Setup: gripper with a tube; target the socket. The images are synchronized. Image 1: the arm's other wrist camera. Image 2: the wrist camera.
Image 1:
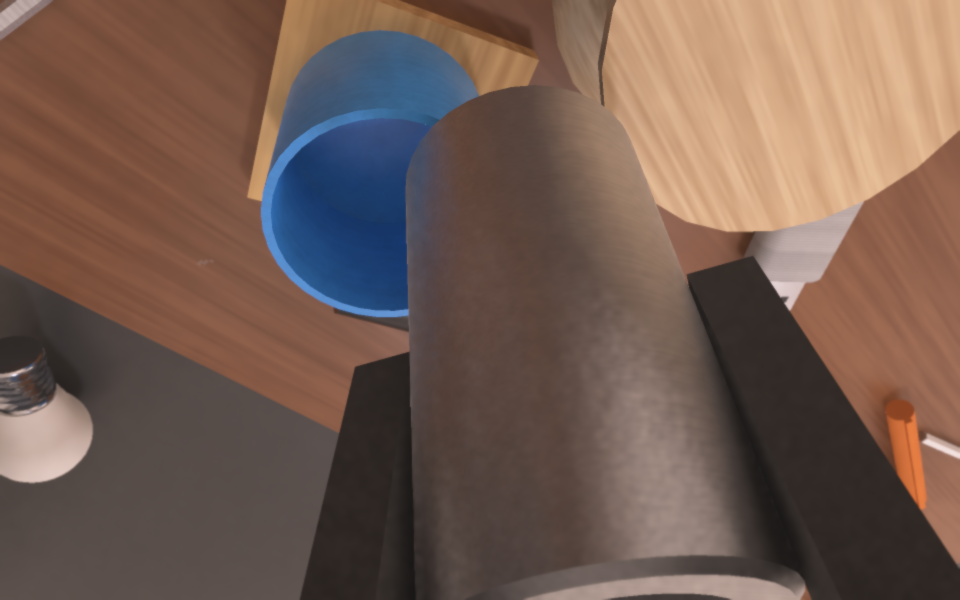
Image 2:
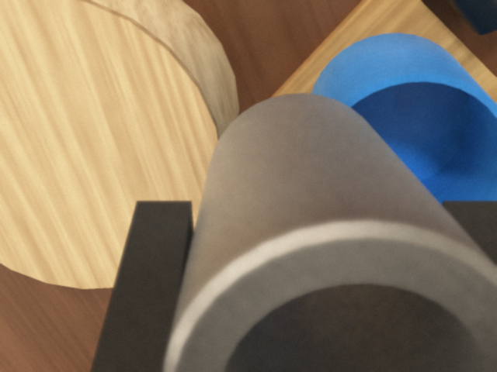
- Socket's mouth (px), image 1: (388, 225)
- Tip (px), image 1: (520, 188)
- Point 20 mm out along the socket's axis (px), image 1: (391, 317)
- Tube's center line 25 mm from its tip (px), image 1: (550, 336)
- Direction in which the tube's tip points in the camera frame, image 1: [-0.09, -0.76, 0.65]
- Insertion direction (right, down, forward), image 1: [-0.12, -0.64, 0.76]
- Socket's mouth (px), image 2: (410, 172)
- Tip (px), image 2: (297, 183)
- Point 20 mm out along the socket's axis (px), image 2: (434, 233)
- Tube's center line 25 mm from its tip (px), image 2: (313, 244)
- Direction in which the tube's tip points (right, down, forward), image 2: [0.00, -0.33, 0.94]
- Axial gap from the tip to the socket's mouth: 4 mm
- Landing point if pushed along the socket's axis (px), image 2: (298, 172)
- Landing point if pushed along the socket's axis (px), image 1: (516, 173)
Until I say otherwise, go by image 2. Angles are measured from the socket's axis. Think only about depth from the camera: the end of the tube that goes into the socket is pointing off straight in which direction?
Away from the camera
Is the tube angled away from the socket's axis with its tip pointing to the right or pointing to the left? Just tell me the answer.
Left
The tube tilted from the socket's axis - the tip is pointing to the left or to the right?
Left
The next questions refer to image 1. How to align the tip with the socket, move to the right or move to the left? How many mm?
19 mm left
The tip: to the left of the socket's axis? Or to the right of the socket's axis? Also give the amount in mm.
19 mm right
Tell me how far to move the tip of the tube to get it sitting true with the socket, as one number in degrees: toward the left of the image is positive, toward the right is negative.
3°
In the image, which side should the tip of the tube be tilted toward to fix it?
Left
